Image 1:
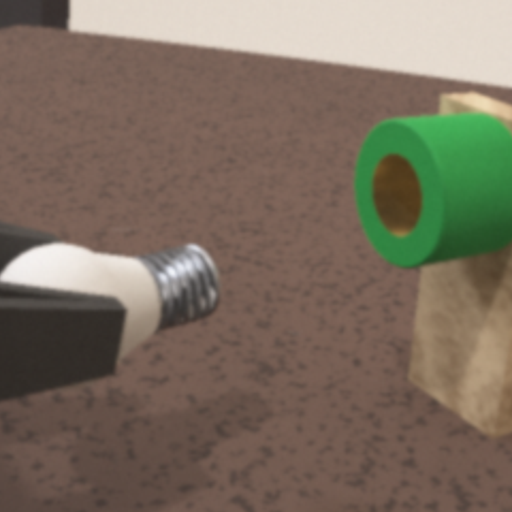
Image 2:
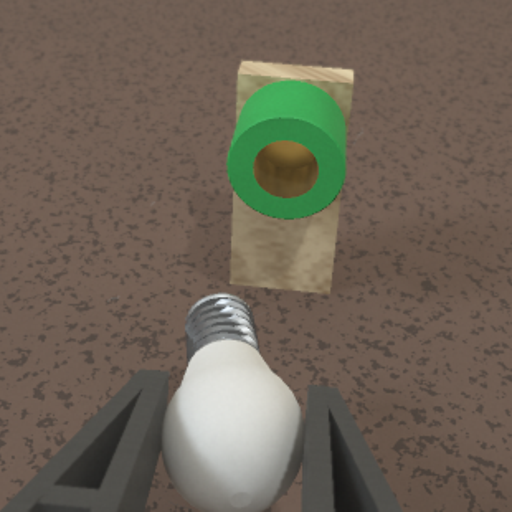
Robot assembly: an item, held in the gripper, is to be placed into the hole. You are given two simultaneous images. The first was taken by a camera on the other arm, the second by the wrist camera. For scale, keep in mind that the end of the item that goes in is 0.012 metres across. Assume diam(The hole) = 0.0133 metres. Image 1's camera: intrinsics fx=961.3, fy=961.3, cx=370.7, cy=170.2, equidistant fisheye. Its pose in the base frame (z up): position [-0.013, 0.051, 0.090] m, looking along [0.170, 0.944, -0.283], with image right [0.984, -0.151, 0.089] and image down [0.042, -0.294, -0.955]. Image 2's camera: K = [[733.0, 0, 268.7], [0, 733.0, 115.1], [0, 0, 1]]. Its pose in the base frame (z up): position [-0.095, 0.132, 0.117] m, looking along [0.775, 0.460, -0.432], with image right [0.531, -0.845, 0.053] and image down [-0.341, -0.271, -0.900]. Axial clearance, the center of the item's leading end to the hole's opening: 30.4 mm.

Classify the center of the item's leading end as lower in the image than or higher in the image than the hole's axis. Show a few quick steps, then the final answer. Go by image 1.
Leading end at [197, 280], hole at [396, 194]
Gap along the axis ≈ 30.4 mm
Pushed straight in, it lands at [358, 253]
Its miss has a component of 51.9 px toward the bottom of the picture
Scale that way ≈ 6.04 px/mm
Offset = 51.9 / 6.04 = 8.6 mm
Answer: lower
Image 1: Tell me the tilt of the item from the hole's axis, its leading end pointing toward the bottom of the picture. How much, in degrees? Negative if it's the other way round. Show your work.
Leading end at [197, 280]
10 mm back along its center line: [146, 295]
If it were straight, that would be at [138, 290]
The difference has a component of 5.1 px toward the bottom of the picture
At about 6.7 px/mm, that's 5.1 / 6.7 = 0.8 mm
Its rear end leans asin(0.8 / 10) = 5° that way, so its leading end points toward the top of the picture
Answer: -5
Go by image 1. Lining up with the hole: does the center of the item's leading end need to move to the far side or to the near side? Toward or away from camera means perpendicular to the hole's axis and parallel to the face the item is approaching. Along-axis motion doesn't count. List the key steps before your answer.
Image 1: leading end at [197, 280], hole at [396, 194]
Image 2: leading end at [219, 319], hole at [285, 169]
Let g be the gap along the axis, d the offset away from image 1's camera, and s the offset downward in image 1
s ≈ 8.6 mm
In image 1 it looks 32.2 mm out along the axis: 0.8 g + 0.6 d - 0.02 s = 32.2
In image 2 it looks -7.7 mm across the axis (right is positive): -0.88 d + 0.47 s = -7.7
Solving: g = 30.5 mm, d = 13.3 mm
Answer: near side
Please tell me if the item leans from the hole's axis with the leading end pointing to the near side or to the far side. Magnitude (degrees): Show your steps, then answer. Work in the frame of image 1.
If it were straight, the item would be seen about 66° from end-on
It's seen about 53° from end-on
Its rear end leans 66 - 53 = 13° to the near side, so its leading end points to the far side
Answer: far side, 13°
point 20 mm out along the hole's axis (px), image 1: [289, 209]
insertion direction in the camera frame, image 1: [0.81, -0.10, 0.58]
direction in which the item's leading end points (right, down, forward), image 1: [0.65, -0.14, 0.75]
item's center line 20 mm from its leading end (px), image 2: [230, 408]
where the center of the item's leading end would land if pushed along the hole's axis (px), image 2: [241, 221]
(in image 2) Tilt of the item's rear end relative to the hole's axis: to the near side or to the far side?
near side
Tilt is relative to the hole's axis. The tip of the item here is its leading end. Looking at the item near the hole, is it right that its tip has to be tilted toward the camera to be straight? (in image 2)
Yes
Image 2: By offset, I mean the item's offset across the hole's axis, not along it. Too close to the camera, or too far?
Too far.
